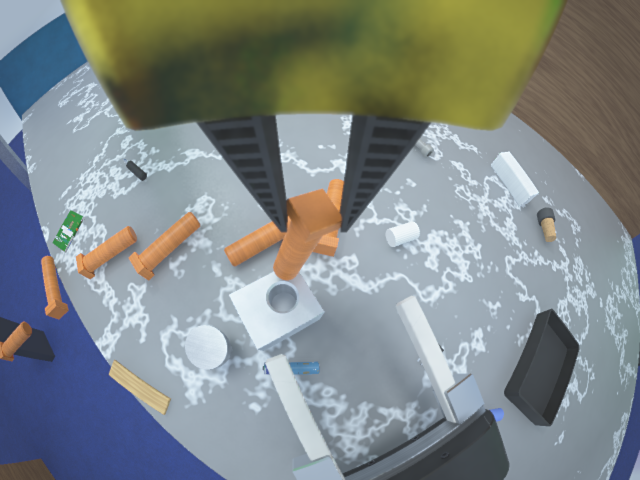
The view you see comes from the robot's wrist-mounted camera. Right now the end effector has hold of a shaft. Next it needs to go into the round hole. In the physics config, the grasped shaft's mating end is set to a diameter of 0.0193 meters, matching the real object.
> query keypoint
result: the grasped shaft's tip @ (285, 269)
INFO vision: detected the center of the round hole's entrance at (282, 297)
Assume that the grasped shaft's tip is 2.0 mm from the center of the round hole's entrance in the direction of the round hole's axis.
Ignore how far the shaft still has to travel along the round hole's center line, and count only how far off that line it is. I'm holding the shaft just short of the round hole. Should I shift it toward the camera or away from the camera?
I should shift it toward the camera.

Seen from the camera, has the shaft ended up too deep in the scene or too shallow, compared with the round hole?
Too deep

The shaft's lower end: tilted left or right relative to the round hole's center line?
Left

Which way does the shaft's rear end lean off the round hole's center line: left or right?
Right

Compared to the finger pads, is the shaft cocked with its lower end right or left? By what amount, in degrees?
17 degrees left

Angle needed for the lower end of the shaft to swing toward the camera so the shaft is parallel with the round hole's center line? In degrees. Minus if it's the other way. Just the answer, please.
-1

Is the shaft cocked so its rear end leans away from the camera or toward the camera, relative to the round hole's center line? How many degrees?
1 degree away
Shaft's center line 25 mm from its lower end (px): (292, 255)
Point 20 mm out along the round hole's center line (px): (281, 290)
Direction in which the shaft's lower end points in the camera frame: [-0.29, 0.49, 0.82]
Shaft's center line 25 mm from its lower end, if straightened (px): (284, 256)
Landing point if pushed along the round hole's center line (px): (285, 269)
